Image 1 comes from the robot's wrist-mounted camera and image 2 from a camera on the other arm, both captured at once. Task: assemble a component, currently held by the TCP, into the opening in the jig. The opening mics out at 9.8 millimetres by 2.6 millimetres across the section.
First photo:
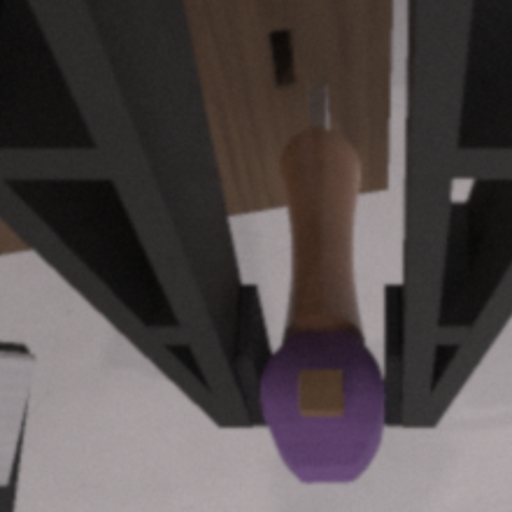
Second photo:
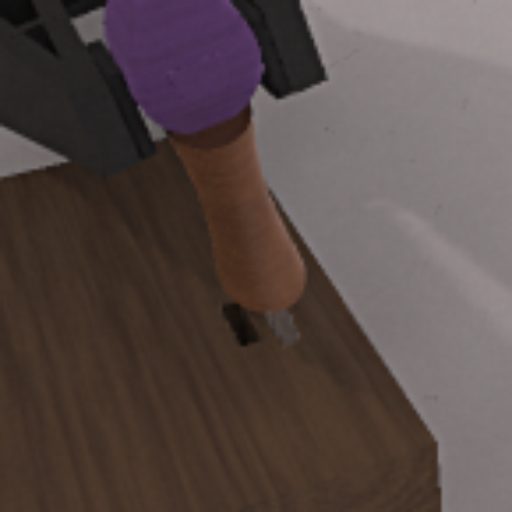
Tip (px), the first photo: [319, 106]
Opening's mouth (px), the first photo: [284, 61]
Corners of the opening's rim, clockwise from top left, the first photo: [269, 34], [291, 30], [297, 86], [277, 89]
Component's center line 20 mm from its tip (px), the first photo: [322, 252]
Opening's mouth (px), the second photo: [240, 320]
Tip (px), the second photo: [280, 325]
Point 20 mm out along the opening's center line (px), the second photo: [218, 185]
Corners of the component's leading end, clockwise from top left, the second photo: [261, 309], [277, 302], [299, 341], [283, 348]
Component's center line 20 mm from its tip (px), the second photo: [234, 195]
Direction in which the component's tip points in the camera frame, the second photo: [0.21, 0.80, 0.56]
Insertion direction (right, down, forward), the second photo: [0.07, 0.86, 0.51]
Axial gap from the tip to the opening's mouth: 2 mm
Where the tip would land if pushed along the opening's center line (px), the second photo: [282, 339]
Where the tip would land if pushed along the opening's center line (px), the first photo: [316, 91]
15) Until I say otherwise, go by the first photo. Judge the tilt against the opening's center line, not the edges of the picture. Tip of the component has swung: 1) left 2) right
2
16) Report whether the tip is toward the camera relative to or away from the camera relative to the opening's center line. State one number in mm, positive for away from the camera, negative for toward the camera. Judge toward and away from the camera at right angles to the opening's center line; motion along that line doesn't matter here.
7
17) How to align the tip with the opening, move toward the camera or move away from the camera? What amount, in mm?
Toward, 7 mm
